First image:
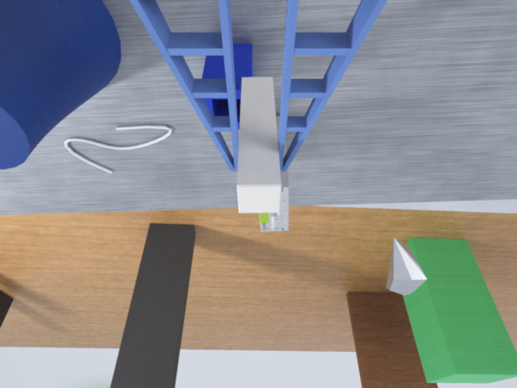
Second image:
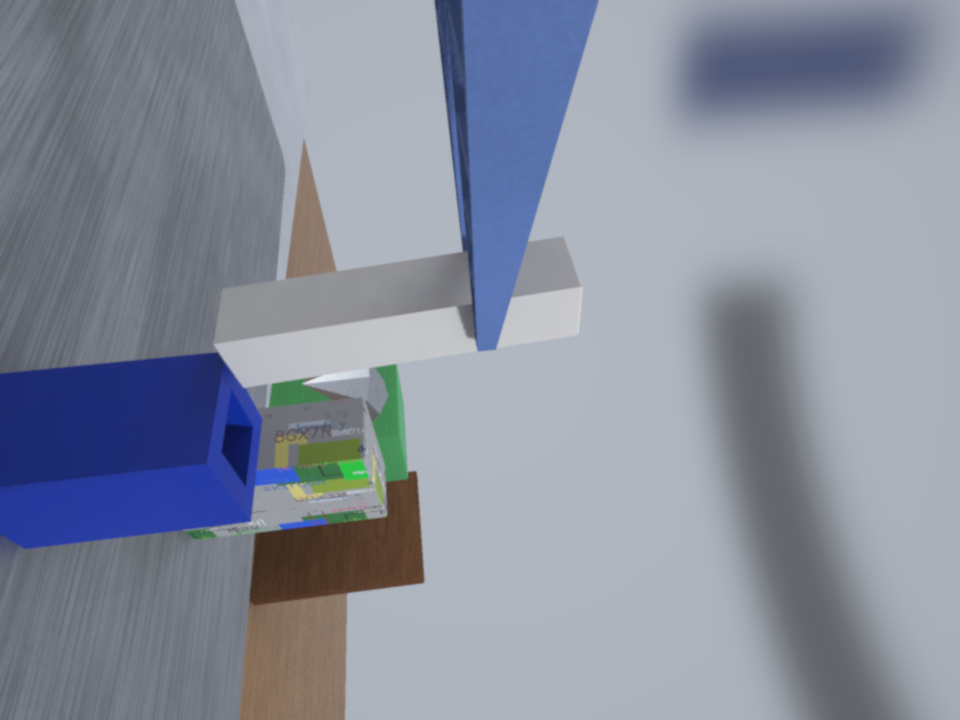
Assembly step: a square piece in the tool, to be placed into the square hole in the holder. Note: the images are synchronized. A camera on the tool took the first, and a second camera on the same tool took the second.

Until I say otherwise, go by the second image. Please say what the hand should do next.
Tilt the square piece's back end 3° down in the image and 3° away from the camera, pivoting on its tip. Move the square piece 22.8 mm down in the image and 1.0 mm away from the camera. Then guide it straight in.
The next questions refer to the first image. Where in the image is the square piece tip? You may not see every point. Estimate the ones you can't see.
(257, 90)
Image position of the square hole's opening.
(227, 111)
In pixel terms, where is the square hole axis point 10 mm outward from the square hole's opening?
(226, 122)
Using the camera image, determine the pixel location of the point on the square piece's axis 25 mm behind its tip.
(257, 117)
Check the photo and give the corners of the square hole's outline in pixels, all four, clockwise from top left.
(211, 99), (241, 99), (242, 122), (214, 122)
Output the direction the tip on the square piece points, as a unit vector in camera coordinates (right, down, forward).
[-0.01, -0.74, 0.67]
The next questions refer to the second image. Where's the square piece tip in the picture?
(230, 339)
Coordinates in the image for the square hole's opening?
(238, 438)
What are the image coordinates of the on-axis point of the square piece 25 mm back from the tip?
(339, 322)
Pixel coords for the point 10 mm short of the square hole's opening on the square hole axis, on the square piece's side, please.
(282, 433)
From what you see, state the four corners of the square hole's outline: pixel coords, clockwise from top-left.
(231, 388), (253, 426), (245, 487), (221, 452)
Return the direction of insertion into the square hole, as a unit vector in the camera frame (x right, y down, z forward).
[-0.99, 0.10, -0.08]
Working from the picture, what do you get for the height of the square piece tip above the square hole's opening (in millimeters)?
0.8
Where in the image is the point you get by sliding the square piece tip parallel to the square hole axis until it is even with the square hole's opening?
(227, 339)
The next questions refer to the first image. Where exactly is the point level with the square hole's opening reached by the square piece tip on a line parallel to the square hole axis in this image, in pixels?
(257, 89)
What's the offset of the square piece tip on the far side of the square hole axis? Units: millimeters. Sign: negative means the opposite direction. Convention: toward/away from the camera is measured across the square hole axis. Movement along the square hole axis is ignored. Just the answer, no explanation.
-16.0
